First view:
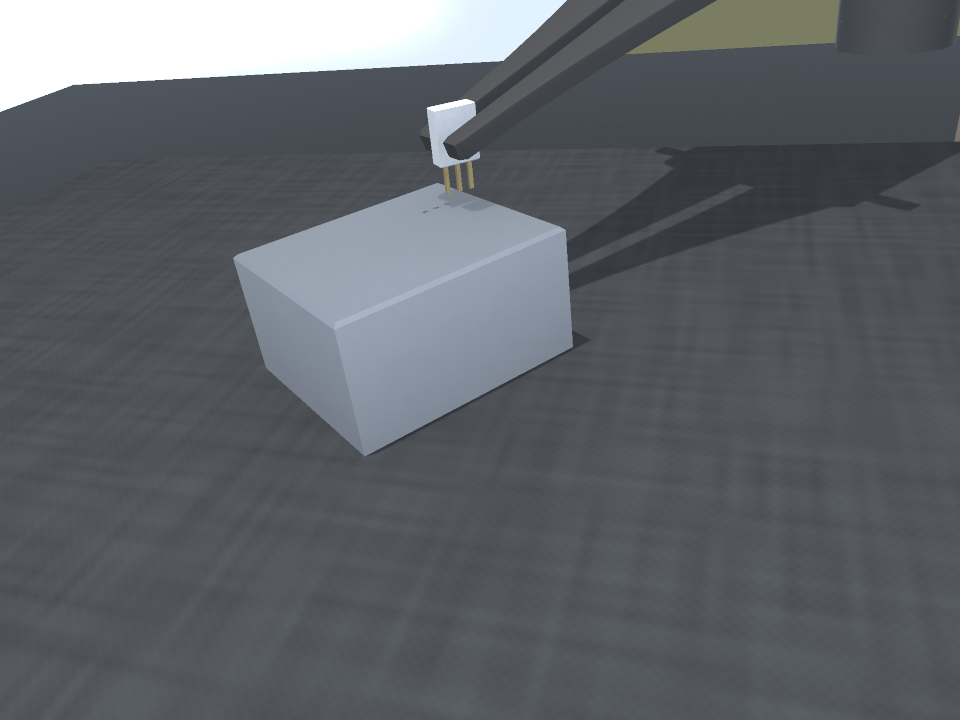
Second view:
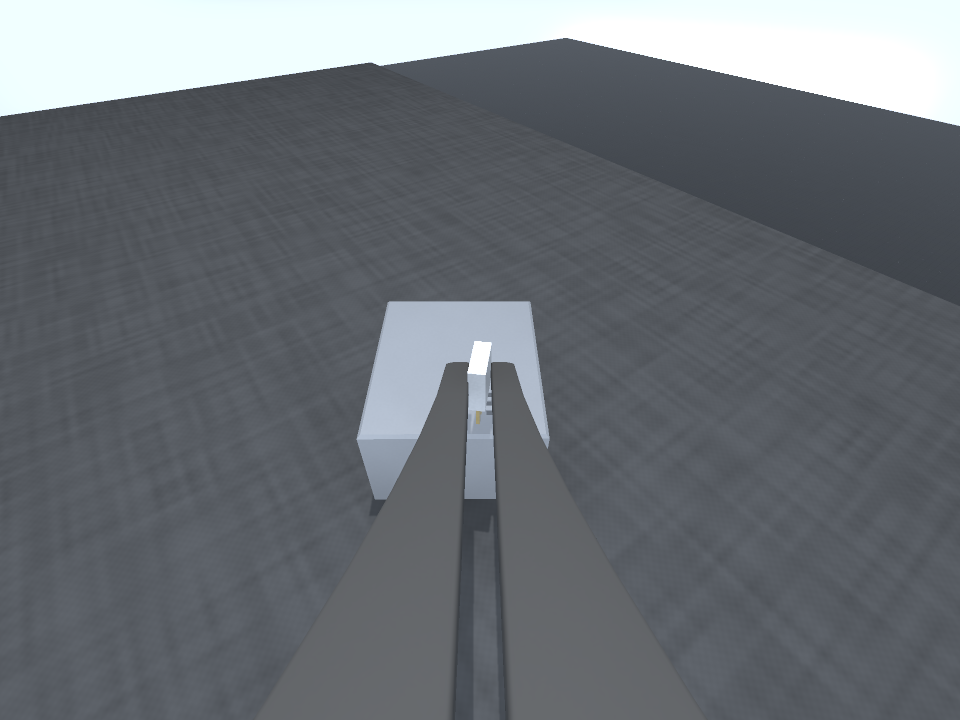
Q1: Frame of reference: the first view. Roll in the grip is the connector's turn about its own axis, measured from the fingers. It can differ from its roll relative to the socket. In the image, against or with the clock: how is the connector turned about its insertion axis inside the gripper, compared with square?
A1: with the clock
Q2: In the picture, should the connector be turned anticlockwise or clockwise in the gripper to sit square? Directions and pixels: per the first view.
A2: anticlockwise
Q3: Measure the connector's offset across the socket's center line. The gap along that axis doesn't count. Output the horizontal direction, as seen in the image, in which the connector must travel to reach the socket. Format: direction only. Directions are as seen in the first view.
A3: left
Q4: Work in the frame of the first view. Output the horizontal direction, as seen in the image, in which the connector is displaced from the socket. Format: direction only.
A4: right
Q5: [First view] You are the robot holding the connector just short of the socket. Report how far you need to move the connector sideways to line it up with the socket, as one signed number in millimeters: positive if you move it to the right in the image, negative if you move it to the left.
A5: -7.0 mm
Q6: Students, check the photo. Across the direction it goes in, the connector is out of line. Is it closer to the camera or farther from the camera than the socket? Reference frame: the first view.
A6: Farther
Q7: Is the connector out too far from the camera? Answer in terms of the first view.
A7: Yes
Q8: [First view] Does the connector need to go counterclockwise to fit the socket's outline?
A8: Yes
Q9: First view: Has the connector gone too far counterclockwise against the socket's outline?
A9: No
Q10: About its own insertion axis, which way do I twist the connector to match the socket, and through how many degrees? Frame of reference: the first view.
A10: Counterclockwise, through 9 degrees.
